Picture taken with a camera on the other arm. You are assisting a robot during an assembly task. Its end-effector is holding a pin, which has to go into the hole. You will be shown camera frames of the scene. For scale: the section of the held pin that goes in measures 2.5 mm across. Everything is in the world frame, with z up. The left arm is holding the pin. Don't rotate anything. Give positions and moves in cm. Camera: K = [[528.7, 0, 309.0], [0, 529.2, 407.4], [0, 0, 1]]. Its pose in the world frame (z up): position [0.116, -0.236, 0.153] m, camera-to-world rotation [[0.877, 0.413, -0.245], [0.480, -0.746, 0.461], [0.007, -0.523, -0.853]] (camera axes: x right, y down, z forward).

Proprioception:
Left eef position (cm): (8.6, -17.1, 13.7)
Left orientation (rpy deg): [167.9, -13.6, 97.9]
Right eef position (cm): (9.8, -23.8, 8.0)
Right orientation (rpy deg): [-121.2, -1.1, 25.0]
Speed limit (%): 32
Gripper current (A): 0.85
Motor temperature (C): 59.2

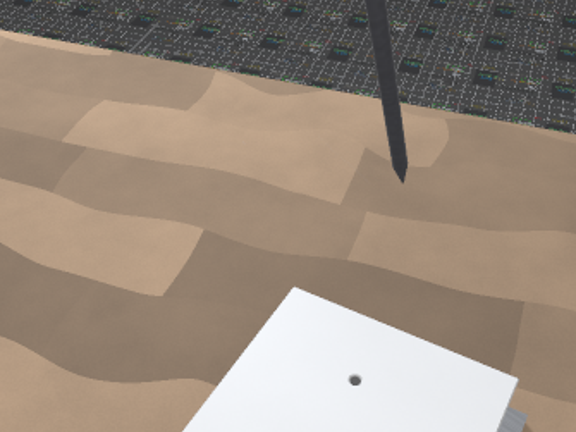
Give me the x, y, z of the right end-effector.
(9.8, -23.8, 8.0)

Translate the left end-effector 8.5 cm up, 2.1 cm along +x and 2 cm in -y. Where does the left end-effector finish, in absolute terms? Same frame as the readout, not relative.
(10.7, -19.1, 22.2)
